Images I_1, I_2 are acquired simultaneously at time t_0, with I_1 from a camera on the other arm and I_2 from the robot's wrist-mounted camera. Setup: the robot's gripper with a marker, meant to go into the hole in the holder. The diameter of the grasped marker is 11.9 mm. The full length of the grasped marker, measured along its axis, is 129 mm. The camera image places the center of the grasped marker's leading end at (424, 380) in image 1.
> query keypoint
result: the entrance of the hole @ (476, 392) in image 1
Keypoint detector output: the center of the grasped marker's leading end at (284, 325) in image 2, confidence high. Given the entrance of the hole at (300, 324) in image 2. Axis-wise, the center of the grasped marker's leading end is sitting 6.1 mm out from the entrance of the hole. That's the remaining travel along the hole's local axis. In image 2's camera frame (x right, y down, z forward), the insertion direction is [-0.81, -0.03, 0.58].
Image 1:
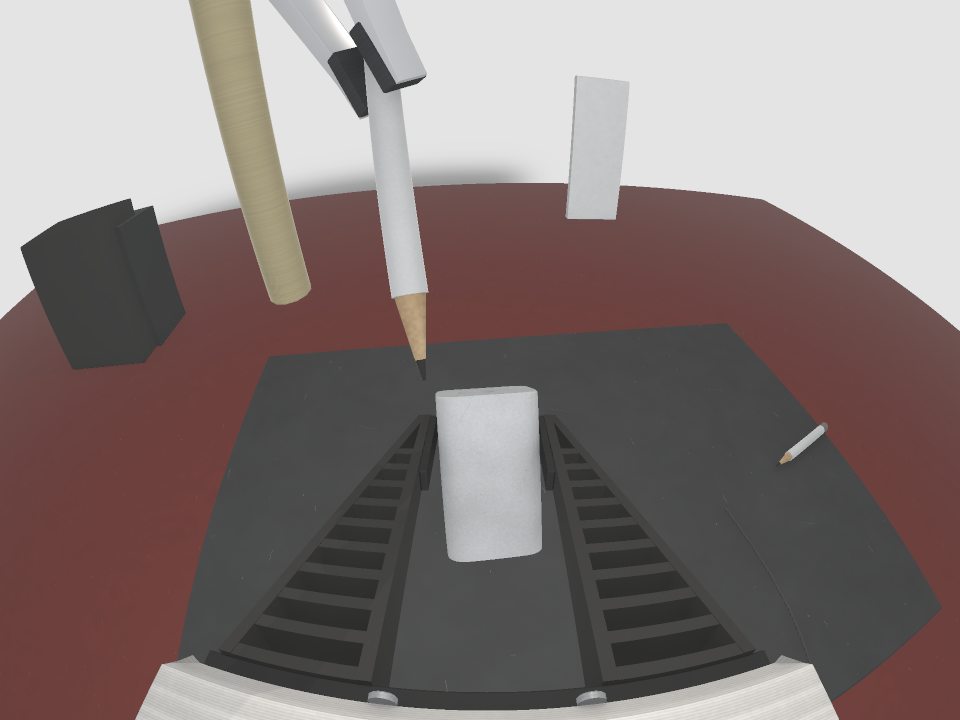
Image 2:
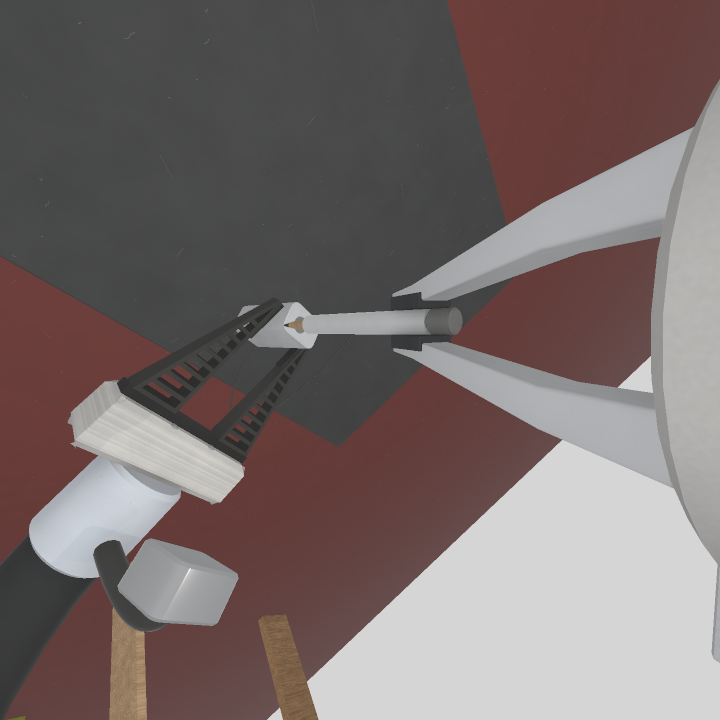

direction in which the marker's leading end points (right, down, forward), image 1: [0.15, 0.98, 0.10]
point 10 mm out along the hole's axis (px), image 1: (474, 363)
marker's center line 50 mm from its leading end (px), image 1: (399, 226)
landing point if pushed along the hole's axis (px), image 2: (278, 325)
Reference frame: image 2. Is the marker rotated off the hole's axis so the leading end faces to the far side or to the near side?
far side
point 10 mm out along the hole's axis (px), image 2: (310, 324)
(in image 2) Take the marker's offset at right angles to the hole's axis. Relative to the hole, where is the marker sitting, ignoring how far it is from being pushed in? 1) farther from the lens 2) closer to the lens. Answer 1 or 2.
2
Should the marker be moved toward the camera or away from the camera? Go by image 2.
away from the camera
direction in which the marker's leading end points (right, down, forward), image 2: [-0.73, -0.04, 0.69]
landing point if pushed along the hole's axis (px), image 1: (425, 399)
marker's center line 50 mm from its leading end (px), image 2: (333, 324)
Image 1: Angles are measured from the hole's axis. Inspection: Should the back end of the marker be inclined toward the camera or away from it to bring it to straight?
The back end should be inclined 5° away from the camera.
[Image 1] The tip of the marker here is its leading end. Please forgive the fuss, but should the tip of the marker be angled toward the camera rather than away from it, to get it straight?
Yes
